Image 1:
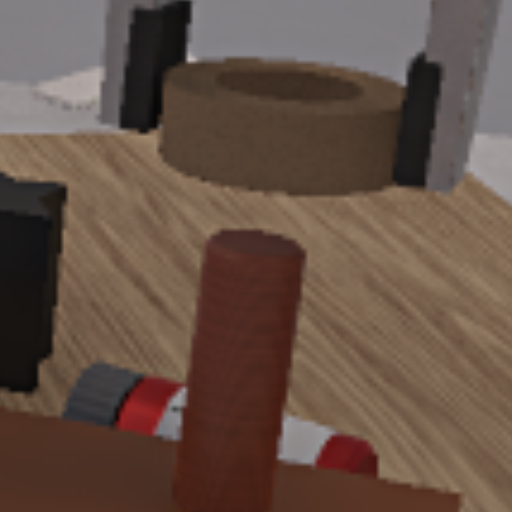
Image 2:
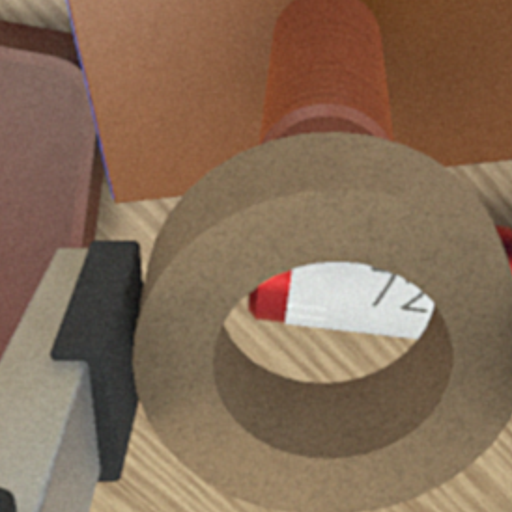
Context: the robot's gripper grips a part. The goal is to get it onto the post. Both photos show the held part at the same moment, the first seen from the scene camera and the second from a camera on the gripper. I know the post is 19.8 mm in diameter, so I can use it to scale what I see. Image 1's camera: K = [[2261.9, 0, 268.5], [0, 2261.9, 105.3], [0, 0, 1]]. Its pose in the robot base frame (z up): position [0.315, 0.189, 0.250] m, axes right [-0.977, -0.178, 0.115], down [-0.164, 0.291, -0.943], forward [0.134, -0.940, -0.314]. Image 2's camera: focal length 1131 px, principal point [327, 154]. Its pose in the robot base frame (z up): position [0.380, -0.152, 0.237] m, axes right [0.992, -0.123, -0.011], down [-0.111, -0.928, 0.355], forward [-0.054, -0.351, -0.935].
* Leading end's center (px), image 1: [282, 163]
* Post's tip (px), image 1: [256, 242]
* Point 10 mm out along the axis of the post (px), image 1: [263, 192]
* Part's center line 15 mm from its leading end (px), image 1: [289, 88]
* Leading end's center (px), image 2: [327, 294]
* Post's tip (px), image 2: [326, 172]
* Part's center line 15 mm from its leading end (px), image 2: [333, 361]
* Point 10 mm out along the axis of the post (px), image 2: [326, 206]
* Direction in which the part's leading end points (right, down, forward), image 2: [-0.05, -0.44, 0.90]
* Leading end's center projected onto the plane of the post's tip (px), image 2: [327, 244]
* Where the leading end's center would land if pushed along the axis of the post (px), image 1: [273, 228]

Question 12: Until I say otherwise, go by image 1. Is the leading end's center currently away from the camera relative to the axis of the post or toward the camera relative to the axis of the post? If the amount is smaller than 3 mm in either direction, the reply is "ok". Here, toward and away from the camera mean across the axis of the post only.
Away

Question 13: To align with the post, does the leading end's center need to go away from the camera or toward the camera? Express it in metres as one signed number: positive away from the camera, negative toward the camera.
-0.0115

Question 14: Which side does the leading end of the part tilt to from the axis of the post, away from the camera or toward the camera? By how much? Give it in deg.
Toward, 0.7°

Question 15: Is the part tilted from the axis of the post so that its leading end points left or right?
Right

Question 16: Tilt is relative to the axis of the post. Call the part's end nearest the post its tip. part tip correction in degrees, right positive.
-2.8
